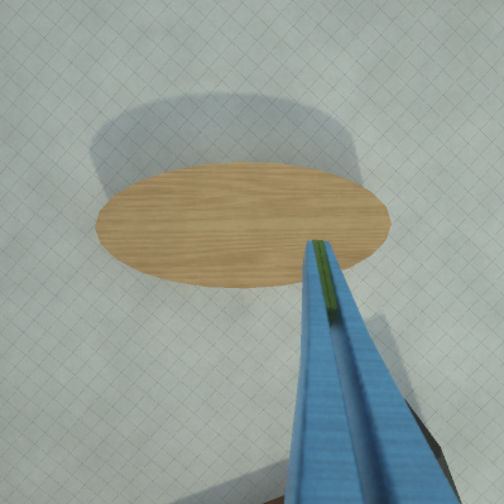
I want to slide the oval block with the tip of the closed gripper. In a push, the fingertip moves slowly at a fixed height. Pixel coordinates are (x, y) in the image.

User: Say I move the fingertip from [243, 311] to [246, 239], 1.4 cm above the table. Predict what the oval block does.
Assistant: It slides along with almost no turn.
